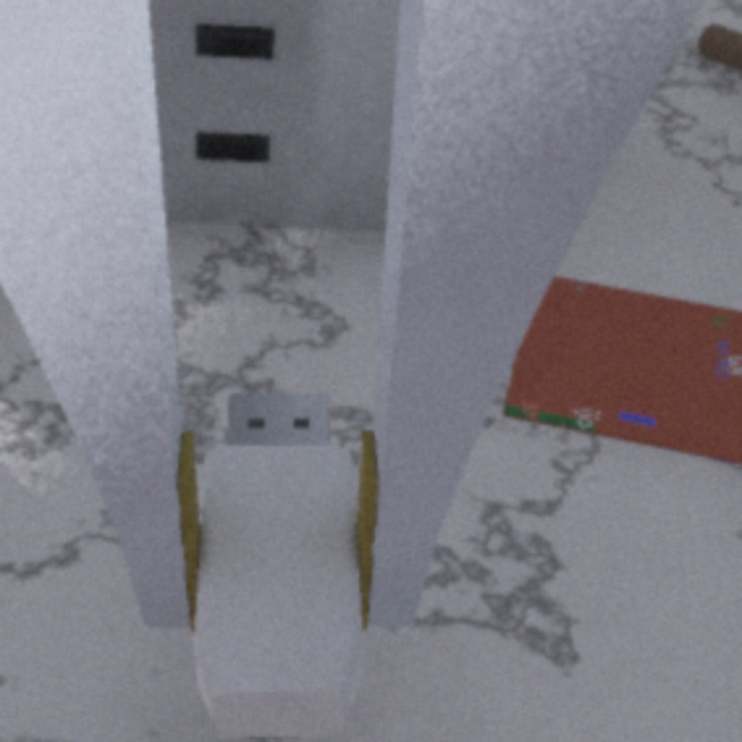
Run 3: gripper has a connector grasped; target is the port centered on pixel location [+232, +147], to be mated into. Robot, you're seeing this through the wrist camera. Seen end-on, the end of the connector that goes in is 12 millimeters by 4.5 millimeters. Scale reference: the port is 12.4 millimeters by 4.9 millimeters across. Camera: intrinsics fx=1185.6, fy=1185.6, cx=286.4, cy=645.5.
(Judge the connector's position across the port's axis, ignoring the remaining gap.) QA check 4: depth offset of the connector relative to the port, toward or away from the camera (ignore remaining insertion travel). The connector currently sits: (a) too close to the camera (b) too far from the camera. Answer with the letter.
a
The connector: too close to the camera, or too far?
Too close
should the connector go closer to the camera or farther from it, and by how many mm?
farther from the camera, 6.9 mm
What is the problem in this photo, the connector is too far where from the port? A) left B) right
B
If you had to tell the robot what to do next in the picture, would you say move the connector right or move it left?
I'd say move it left.
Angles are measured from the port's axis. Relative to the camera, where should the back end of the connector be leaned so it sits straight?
Toward the camera
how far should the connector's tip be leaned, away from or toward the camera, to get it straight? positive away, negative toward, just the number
+2°
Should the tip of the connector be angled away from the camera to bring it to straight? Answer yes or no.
yes
